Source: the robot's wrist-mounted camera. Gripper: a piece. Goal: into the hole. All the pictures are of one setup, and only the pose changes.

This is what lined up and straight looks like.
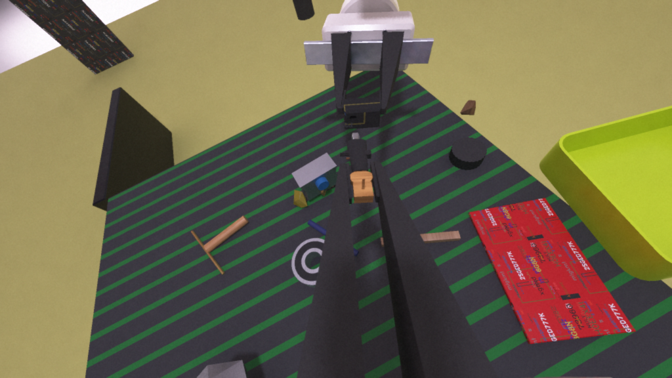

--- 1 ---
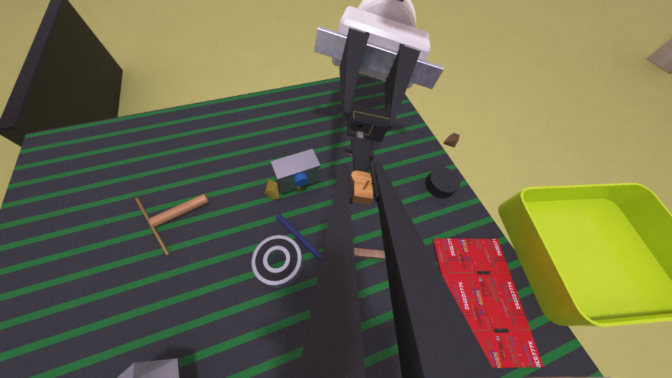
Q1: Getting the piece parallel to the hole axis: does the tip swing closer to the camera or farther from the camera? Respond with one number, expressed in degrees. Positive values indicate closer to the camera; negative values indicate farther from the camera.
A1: 0

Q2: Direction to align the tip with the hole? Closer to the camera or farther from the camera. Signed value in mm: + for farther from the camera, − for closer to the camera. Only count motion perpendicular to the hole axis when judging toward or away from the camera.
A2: 0

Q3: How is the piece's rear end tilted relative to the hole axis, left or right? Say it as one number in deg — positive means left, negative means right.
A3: 0
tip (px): (360, 132)

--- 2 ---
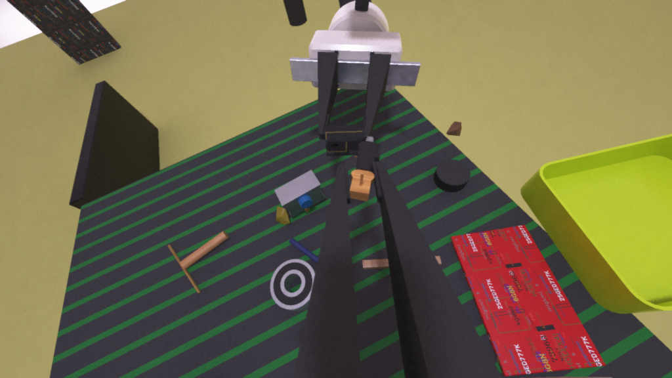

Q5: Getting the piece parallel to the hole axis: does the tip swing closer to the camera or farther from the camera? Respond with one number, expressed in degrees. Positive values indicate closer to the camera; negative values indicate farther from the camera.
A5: 7

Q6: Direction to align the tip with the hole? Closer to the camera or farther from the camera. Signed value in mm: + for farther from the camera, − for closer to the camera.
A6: 3

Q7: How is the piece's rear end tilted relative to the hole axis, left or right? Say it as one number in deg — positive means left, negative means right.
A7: 13
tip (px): (370, 137)
